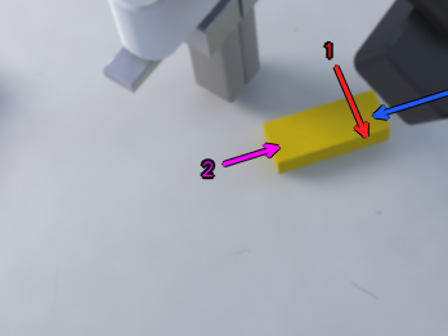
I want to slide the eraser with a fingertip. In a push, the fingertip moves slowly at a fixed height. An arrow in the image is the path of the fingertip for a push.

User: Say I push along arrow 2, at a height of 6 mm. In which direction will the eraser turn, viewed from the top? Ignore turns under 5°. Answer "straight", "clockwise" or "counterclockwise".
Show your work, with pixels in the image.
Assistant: The push goes from (224, 163) to (277, 147).
In the image, it goes mostly right.
The center of mass is at (326, 131).
The push's line passes through the center of mass.
Pushing right, through the center of mass, slides it with almost no turn.
Answer: straight
